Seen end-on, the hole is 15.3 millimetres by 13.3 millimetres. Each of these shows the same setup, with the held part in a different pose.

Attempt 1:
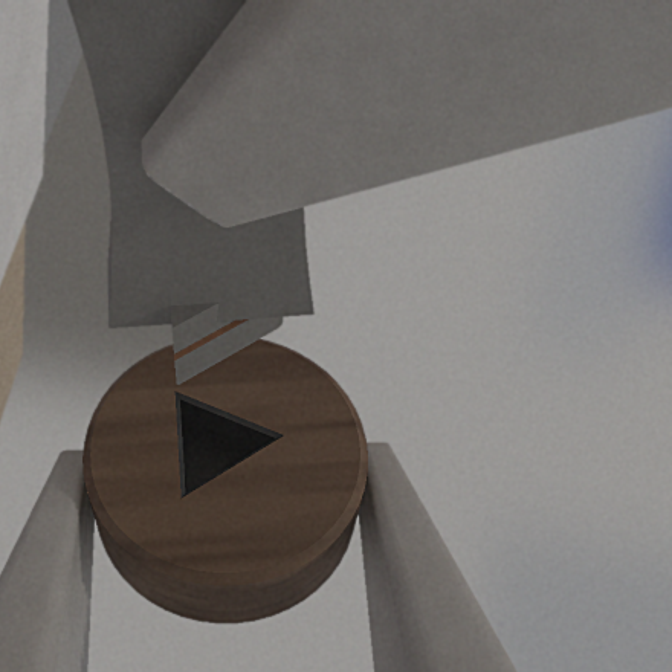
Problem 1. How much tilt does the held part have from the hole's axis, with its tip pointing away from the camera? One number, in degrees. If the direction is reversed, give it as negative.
0
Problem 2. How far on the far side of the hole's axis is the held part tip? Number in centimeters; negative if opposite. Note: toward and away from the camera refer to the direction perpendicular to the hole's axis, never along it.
0.00
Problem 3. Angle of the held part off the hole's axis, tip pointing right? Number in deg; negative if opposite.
0
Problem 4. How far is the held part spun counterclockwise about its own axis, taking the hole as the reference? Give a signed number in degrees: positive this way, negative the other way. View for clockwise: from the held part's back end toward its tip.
0
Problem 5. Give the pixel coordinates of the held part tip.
(210, 332)
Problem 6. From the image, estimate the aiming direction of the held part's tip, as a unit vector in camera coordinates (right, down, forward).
[0.02, 0.56, 0.83]

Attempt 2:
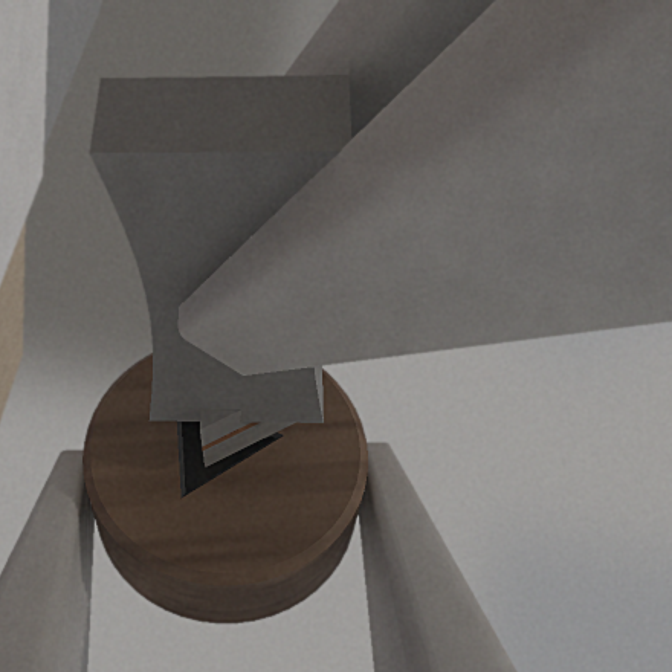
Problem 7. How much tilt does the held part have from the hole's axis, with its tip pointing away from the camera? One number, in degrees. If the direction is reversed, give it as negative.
3
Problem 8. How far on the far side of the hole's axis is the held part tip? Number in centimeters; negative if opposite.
0.11
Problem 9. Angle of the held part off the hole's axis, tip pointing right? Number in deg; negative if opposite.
2
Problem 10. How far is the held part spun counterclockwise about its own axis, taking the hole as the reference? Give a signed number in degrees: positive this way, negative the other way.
-6
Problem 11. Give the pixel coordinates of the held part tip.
(238, 420)
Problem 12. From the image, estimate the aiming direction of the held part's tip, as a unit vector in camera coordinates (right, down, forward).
[0.05, 0.52, 0.85]

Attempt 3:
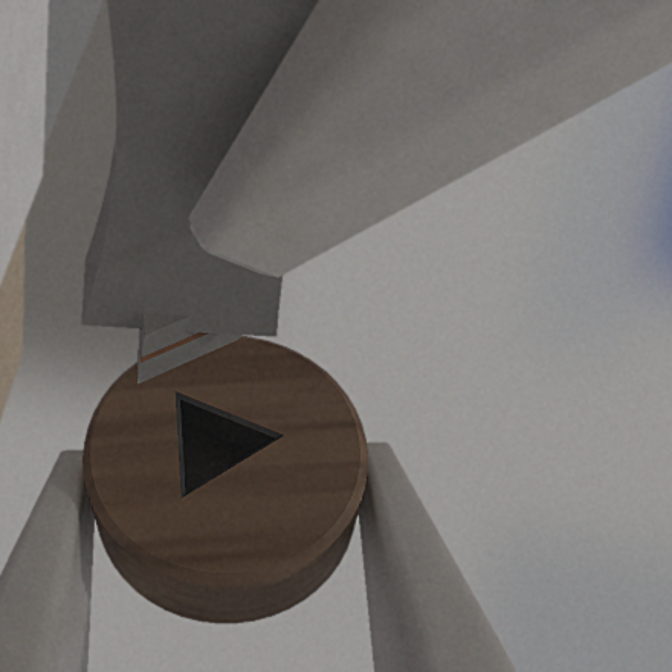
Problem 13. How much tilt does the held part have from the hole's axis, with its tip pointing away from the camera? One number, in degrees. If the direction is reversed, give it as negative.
4
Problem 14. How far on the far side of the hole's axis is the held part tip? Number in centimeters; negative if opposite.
0.30
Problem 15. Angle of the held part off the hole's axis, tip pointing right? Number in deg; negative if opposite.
-9
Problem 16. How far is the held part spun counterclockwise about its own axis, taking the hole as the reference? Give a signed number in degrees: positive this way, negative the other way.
-3
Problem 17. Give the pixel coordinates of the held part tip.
(172, 335)
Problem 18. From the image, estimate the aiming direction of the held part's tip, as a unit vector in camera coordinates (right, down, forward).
[-0.14, 0.51, 0.85]

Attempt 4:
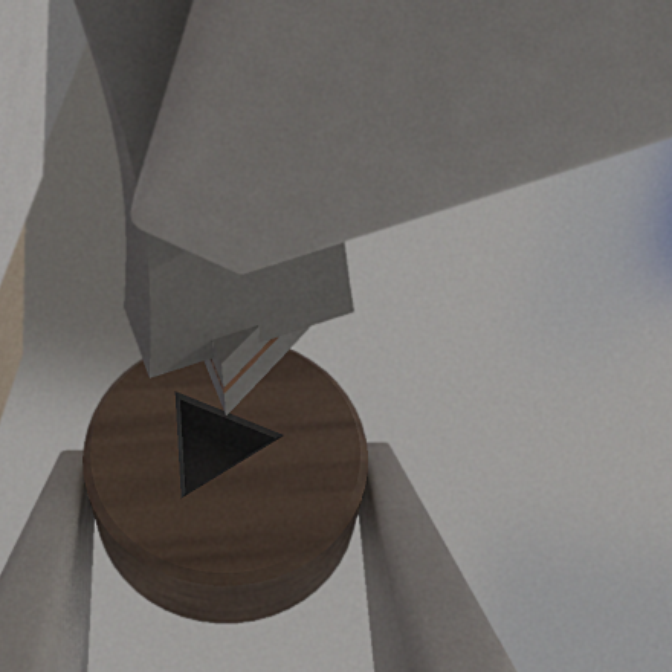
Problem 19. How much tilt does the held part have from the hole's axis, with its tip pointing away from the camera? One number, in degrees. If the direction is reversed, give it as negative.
3
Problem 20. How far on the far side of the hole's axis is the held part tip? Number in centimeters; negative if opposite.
-0.51
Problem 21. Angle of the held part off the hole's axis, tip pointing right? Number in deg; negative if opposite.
2
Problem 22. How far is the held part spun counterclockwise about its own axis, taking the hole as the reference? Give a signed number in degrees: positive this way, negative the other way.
15
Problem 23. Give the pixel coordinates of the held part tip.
(240, 351)
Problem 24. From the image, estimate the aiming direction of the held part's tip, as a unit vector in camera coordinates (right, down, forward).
[0.06, 0.52, 0.85]

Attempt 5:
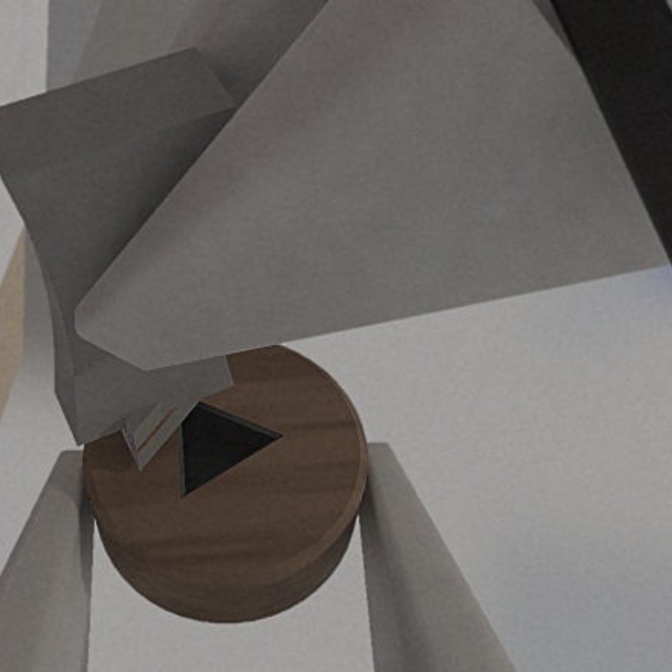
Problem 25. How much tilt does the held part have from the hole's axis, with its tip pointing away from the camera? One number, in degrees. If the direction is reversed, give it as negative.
1
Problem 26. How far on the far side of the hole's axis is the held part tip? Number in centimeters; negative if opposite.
0.37
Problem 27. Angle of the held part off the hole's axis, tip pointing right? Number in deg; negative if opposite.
0
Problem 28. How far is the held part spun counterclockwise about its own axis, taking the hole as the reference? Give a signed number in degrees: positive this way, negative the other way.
20
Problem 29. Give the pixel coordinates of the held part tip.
(148, 419)
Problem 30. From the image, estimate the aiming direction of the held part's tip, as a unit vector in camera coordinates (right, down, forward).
[0.02, 0.55, 0.84]

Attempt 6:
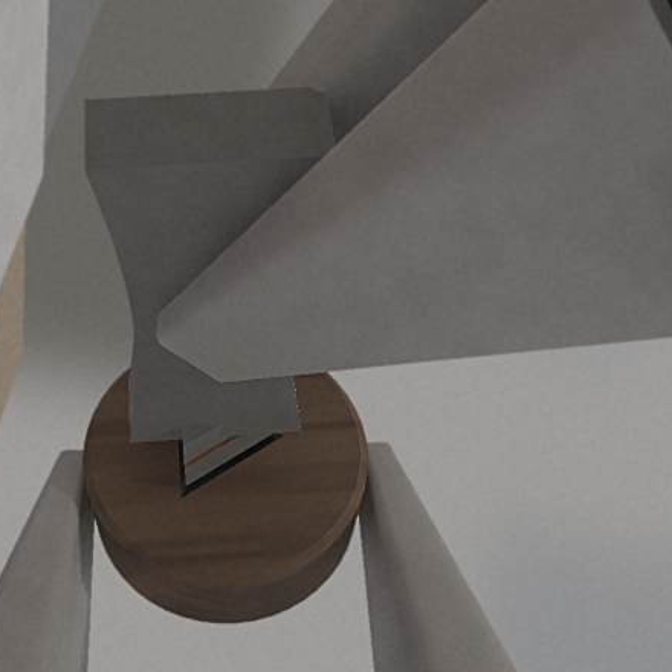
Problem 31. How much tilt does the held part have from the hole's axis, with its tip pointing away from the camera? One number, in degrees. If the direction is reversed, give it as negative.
0
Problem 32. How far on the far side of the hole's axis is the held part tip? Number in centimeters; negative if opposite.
0.00
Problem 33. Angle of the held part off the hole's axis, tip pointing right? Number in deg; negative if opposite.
0
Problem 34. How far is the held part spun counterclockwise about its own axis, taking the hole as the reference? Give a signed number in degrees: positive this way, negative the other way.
0
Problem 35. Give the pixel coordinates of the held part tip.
(213, 438)
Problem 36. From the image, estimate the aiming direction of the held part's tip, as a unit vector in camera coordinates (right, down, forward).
[0.01, 0.56, 0.83]

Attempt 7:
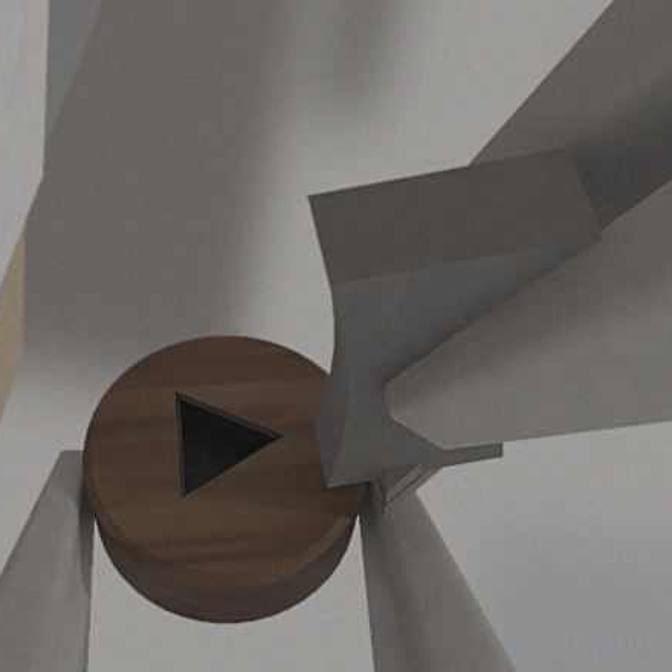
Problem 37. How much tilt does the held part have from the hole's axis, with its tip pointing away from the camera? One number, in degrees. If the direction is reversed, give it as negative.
8
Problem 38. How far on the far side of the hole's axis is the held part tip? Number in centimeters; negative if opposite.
-0.02
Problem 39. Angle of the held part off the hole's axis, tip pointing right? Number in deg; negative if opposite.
4
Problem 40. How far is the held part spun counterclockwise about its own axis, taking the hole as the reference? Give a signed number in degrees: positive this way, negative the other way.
4
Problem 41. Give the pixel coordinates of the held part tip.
(401, 462)
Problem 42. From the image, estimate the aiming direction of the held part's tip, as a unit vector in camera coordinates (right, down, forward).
[0.11, 0.45, 0.88]

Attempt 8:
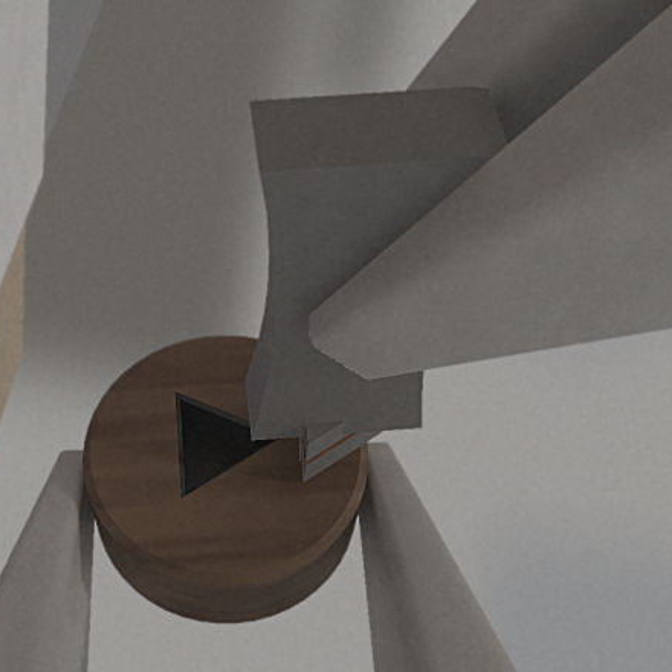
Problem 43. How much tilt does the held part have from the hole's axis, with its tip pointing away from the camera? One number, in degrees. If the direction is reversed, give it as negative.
1
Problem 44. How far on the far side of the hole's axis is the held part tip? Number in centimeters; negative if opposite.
0.21
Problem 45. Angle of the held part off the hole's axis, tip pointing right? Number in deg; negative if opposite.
0
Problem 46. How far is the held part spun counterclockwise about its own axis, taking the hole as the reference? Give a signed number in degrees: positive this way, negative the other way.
0
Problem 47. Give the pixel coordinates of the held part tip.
(326, 434)
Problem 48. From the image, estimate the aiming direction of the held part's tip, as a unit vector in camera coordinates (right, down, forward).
[0.02, 0.55, 0.83]
